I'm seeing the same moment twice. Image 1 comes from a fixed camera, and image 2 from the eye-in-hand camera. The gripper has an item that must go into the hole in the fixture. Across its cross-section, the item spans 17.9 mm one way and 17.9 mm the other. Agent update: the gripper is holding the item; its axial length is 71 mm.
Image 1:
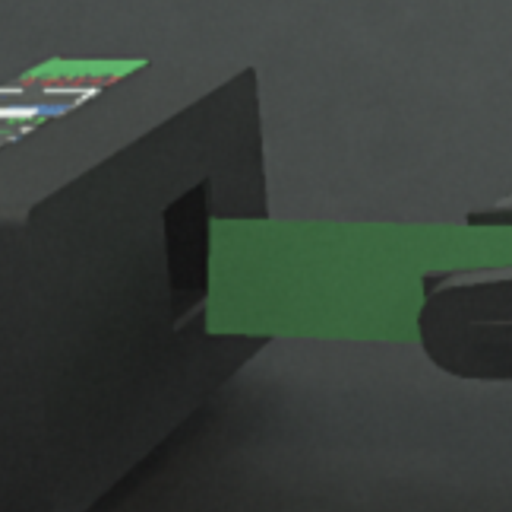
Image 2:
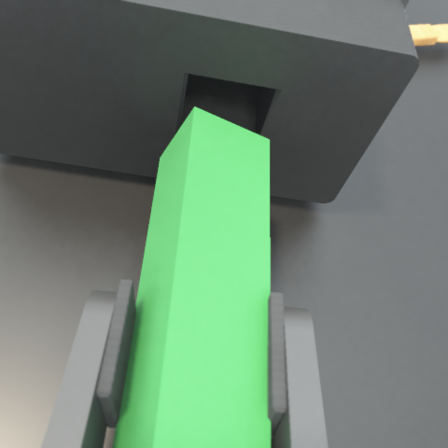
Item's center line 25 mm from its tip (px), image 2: [204, 245]
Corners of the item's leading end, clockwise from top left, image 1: [210, 218], [251, 222], [247, 333], [206, 332]
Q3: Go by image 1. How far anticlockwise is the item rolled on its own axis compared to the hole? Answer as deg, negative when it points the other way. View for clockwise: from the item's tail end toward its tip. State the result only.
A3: -18
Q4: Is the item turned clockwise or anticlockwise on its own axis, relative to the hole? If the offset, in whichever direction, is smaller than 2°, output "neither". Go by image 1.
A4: Clockwise
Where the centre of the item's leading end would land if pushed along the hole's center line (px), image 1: [190, 275]
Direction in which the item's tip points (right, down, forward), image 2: [0.07, -0.83, 0.56]
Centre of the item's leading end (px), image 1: [229, 276]
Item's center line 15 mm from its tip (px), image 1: [317, 279]
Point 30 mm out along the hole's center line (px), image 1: [367, 258]
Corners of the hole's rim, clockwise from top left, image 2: [188, 76], [276, 92], [254, 151], [178, 139]
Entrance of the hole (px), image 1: [192, 252]
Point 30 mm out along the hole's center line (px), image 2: [216, 229]
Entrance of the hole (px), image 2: [224, 117]
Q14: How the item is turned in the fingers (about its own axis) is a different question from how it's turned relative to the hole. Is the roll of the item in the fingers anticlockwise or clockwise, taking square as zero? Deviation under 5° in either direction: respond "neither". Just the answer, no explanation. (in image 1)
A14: Clockwise
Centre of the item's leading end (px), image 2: [212, 148]
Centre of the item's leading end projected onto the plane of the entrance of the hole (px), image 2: [214, 126]
